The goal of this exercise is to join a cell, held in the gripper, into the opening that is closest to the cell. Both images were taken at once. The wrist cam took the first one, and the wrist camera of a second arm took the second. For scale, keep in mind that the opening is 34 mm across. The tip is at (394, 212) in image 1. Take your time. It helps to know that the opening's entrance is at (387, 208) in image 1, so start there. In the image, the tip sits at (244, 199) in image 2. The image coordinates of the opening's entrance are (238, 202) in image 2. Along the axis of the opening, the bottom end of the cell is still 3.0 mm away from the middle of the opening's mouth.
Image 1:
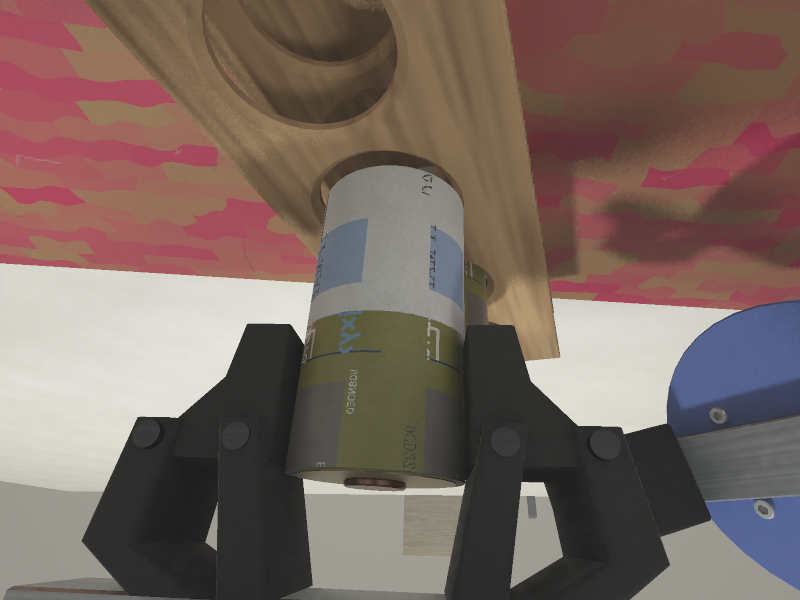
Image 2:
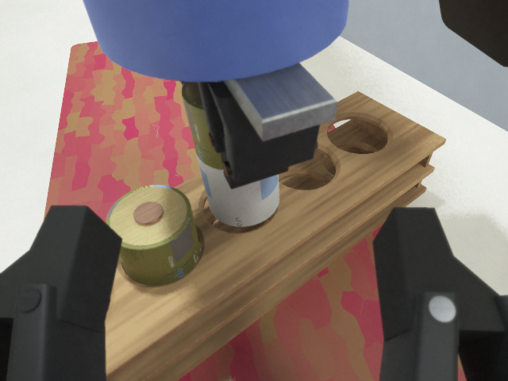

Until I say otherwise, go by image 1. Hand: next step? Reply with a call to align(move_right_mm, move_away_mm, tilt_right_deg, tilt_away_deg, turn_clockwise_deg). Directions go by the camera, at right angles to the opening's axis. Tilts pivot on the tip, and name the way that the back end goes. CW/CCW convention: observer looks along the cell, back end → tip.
align(-1.9, 2.5, 1, -3, 0)
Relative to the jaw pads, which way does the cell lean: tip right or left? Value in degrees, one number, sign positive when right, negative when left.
1
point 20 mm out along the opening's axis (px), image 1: (383, 276)
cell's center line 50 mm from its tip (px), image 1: (379, 420)
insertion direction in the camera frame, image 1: [0.04, -0.87, 0.49]
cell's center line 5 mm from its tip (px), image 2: (243, 192)
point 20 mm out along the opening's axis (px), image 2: (235, 171)
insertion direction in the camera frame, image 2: [0.03, 0.70, 0.71]
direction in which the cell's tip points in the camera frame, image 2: [0.08, 0.70, 0.71]
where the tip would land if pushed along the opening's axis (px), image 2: (244, 203)
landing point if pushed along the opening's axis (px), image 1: (395, 202)
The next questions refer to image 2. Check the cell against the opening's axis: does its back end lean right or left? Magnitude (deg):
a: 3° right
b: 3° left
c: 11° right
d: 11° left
b
